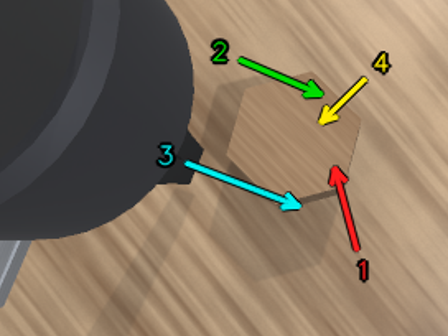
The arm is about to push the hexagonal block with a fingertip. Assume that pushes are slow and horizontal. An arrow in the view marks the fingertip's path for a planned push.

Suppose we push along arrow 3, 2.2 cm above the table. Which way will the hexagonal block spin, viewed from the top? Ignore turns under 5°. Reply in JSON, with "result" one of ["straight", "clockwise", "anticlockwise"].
{"result": "anticlockwise"}
